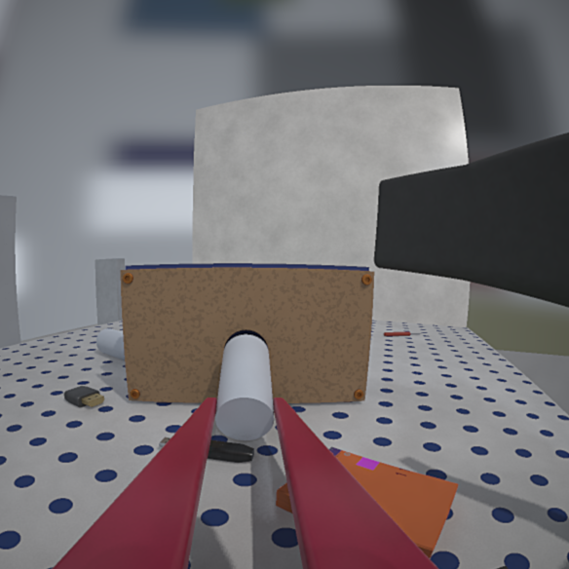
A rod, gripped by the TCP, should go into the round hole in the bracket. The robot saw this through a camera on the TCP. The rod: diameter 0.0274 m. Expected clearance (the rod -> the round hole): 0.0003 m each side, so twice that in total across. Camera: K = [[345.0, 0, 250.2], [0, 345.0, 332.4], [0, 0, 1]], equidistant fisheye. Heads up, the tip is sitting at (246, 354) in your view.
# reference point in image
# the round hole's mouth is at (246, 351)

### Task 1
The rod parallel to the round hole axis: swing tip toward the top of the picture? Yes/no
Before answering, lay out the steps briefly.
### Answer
Tip at (246, 354)
50 mm back along its center line: (244, 408)
If it were straight, that would be at (246, 381)
The difference has a component of 28.0 px toward the bottom of the picture
At about 1.94 px/mm, that's 28.0 / 1.94 = 14.4 mm
Its rear end leans asin(14.4 / 50) = 17° that way, so its tip points toward the top of the picture
Final answer: No
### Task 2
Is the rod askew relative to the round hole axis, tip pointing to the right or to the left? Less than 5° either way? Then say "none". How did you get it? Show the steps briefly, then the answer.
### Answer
Tip at (246, 354)
50 mm back along its center line: (244, 408)
If it were straight, that would be at (246, 381)
The difference has a component of 1.5 px to the left
At about 2.1 px/mm, that's 1.5 / 2.1 = 0.7 mm
Its rear end leans asin(0.7 / 50) = 1° that way, so its tip points to the right
Final answer: none
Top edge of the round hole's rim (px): (246, 329)
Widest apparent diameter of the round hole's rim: 44 px
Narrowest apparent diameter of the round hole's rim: 43 px
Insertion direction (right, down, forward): [-0.02, -0.19, 0.98]
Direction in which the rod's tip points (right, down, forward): [0.00, -0.47, 0.88]
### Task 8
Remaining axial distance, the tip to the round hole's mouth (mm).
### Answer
Can't tell exactly when looking along the axis: about 0 to 20 mm. A side view would help.
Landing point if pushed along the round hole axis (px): (246, 351)
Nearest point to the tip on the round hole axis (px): (246, 354)
